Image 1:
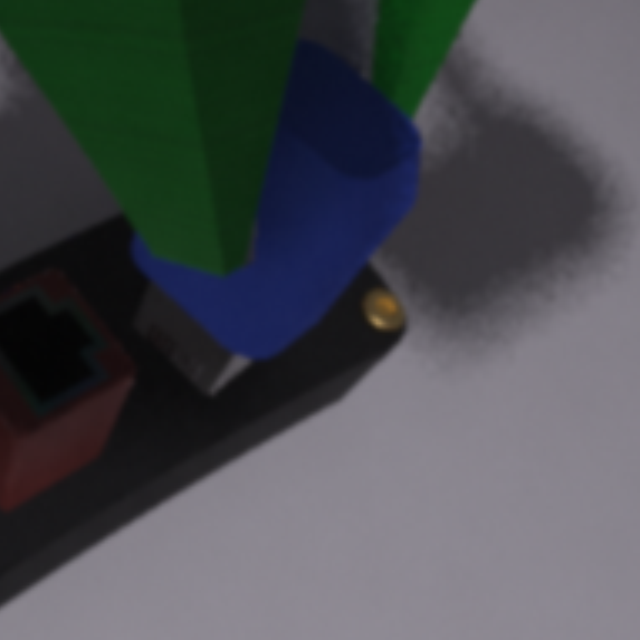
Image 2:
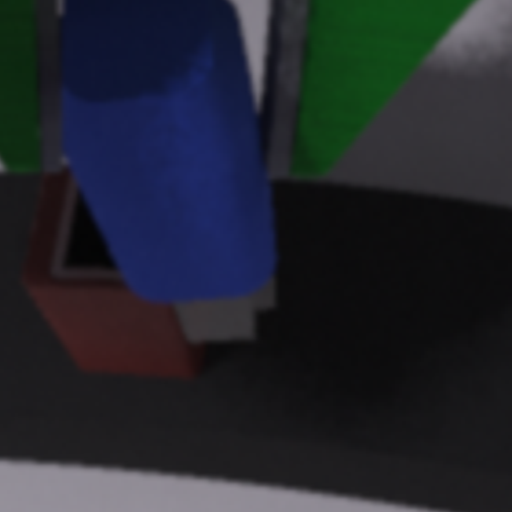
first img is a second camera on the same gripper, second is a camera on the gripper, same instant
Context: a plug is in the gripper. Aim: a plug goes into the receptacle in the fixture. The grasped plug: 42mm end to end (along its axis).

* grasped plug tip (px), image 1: [190, 344]
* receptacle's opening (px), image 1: [37, 348]
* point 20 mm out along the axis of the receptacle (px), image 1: [60, 250]
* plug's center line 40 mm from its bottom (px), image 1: [322, 119]
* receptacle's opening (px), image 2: [103, 222]
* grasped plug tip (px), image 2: [219, 290]
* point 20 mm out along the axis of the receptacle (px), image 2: [52, 119]
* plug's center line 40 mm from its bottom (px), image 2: [140, 41]
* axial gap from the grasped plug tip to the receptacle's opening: 2 mm
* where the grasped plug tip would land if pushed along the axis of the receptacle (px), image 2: [221, 298]
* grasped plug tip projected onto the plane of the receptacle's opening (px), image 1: [186, 351]
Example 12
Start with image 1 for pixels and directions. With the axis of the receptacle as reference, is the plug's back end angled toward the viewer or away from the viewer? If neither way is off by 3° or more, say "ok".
ok
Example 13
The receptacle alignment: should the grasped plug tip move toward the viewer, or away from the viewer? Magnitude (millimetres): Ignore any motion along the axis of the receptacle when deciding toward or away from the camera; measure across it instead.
toward, 6 mm
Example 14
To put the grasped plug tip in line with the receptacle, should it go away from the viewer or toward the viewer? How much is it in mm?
toward, 6 mm
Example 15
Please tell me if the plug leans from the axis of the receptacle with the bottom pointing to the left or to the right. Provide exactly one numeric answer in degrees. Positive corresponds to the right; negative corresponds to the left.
0
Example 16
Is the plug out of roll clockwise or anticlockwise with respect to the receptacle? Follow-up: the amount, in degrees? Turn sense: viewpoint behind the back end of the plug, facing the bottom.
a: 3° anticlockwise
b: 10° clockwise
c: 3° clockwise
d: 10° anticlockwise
d
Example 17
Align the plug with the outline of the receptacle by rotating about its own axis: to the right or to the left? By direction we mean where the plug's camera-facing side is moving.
left
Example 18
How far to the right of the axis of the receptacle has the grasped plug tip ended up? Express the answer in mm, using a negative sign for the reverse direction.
15
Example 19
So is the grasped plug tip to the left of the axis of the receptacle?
no
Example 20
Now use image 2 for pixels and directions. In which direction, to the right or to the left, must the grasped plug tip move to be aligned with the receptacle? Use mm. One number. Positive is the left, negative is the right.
9
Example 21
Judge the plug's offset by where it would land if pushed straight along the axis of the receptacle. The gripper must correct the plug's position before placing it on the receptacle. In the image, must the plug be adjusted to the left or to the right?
To the left
